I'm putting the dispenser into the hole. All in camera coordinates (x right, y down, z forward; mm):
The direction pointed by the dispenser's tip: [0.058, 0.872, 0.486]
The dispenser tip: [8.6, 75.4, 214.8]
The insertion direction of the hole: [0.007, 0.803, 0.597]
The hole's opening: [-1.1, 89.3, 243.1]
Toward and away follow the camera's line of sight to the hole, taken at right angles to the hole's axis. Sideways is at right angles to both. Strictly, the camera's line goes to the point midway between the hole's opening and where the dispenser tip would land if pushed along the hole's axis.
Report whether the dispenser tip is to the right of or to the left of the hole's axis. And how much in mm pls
10 mm right

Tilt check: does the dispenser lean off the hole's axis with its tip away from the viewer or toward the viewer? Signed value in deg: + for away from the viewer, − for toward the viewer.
-7

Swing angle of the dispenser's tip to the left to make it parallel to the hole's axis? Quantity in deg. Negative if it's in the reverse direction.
3

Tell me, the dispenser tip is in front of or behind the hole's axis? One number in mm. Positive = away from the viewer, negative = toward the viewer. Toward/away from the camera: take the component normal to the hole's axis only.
-14
